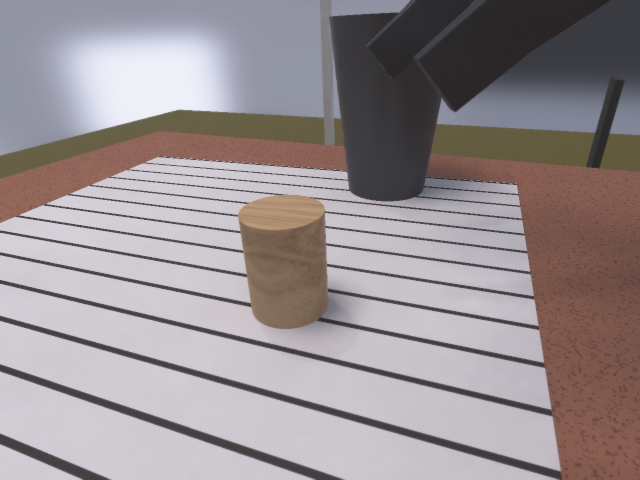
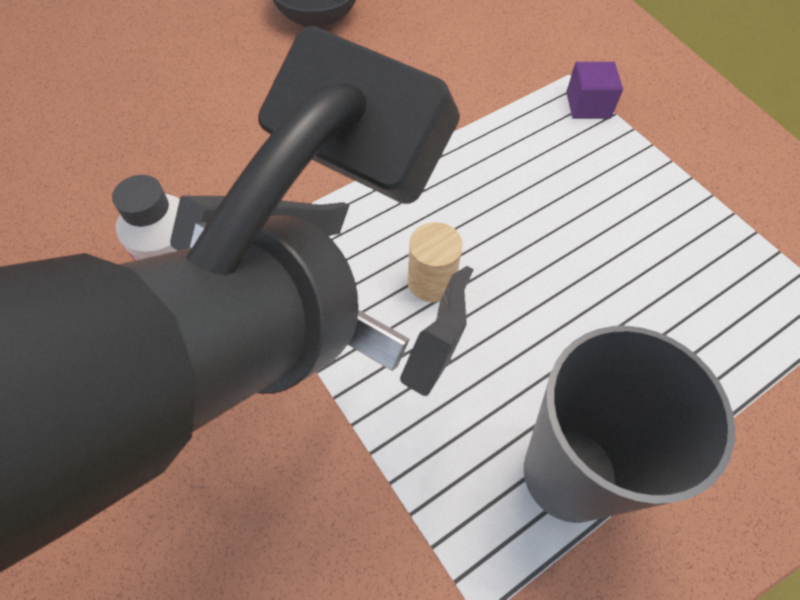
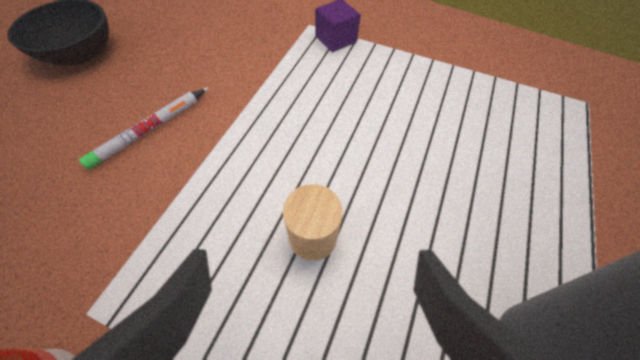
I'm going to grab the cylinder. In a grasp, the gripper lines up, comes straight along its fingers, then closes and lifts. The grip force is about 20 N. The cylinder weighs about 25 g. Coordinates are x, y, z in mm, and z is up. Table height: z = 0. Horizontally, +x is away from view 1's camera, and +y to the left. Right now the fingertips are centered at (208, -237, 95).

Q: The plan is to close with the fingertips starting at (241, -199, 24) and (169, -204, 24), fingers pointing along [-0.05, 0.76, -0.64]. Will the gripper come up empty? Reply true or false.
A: false
